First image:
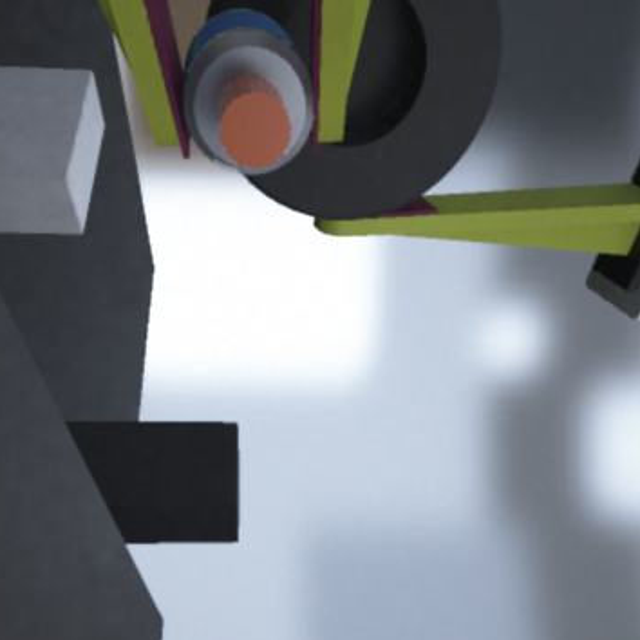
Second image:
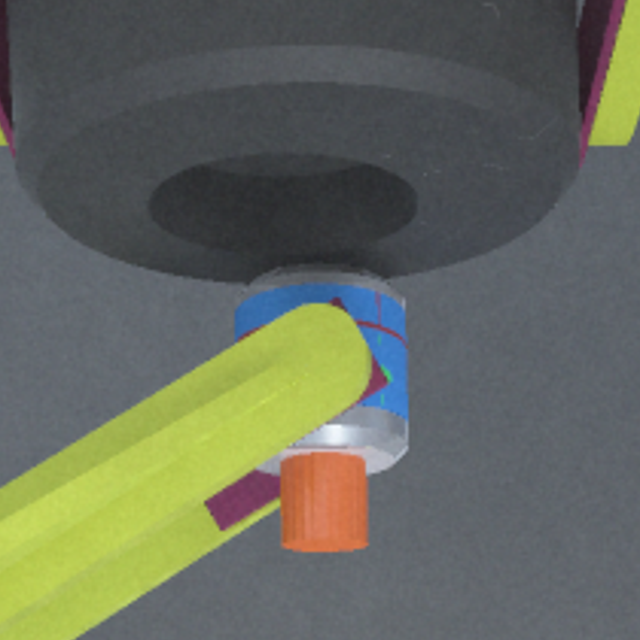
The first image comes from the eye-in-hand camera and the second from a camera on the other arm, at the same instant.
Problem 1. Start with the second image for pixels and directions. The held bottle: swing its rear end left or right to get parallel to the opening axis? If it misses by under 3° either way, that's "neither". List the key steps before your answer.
Leading end at (319, 293)
30 mm back along its center line: (324, 498)
If it were straight, that would be at (328, 502)
The difference has a component of 4.1 px left
At about 6.93 px/mm, that's 4.1 / 6.93 = 0.6 mm
Its rear end leans asin(0.6 / 30) = 1° that way, so its leading end points right
Answer: neither
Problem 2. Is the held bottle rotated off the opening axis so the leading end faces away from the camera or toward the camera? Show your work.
If it were straight, the held bottle would be seen about 74° from end-on
It's seen about 68° from end-on
Its rear end leans 74 - 68 = 6° toward the camera, so its leading end points away from the camera
Answer: Away
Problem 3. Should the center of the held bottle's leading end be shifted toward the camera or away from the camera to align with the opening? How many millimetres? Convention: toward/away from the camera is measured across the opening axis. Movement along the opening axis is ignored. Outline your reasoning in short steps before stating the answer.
The second image: leading end at (319, 293), opening at (284, 210)
The first image: leading end at (242, 76), opening at (351, 68)
Let g be the gap along the axis, d the offset away from the second image's camera, and s the offset to the right in the second image
s ≈ 4.1 mm
In the second image it looks 11.1 mm out along the axis: 0.94 g + 0.35 d - 0.01 s = 11.1
In the first image it looks -21.9 mm across the axis (right is positive): -0.85 d - 0.52 s = -21.9
Solving: g = 3.2 mm, d = 23.3 mm
Answer: 23.3 mm toward
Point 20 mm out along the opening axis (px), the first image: (359, 94)
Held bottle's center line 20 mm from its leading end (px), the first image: (248, 103)
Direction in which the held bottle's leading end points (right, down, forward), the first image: [-0.12, -0.68, 0.72]
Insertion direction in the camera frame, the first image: [-0.01, -0.69, 0.73]
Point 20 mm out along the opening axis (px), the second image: (291, 376)
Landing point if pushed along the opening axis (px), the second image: (318, 270)
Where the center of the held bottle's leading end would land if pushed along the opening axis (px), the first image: (243, 72)
